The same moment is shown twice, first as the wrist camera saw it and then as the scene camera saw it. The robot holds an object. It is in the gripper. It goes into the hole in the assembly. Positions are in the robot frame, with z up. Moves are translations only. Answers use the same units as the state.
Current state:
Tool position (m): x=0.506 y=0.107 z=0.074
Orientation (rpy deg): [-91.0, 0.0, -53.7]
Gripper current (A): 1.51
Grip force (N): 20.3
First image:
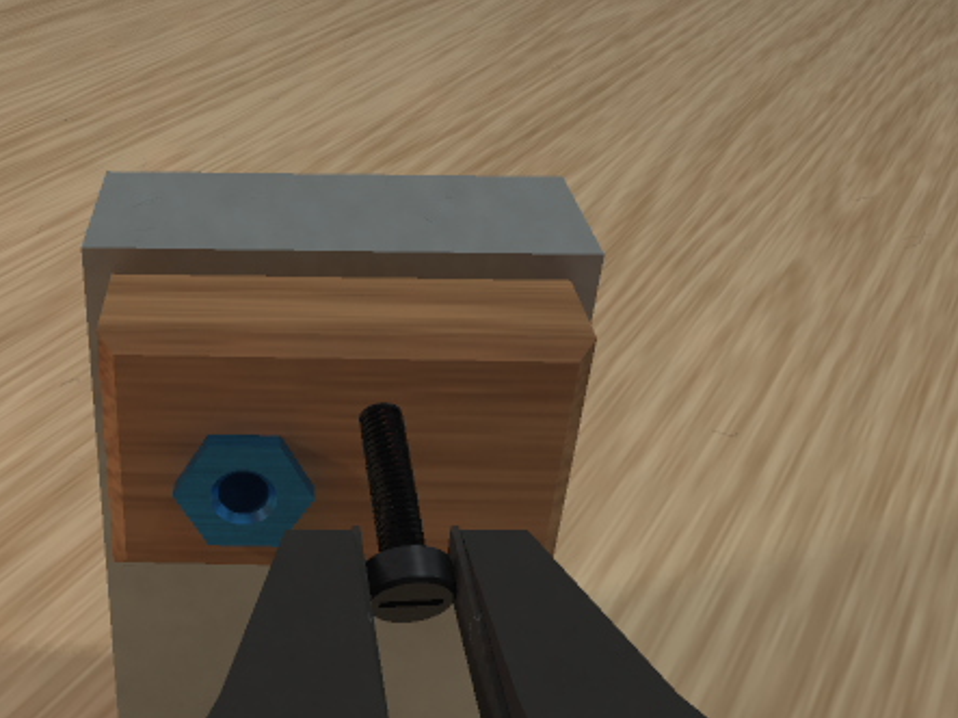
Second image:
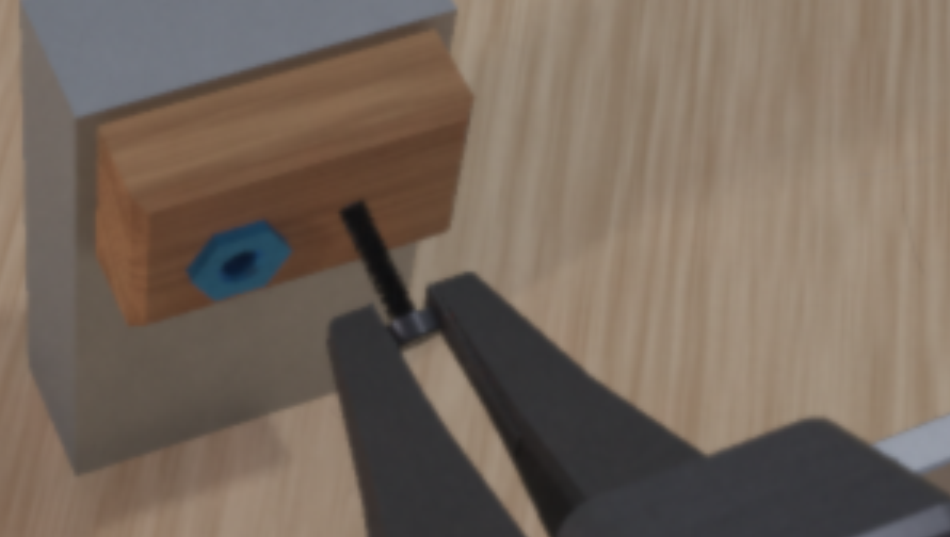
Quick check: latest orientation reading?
[-91.0, 0.0, -53.7]

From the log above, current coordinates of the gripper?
x=0.506 y=0.107 z=0.074

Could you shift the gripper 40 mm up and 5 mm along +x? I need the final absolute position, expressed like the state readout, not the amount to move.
x=0.511 y=0.107 z=0.114
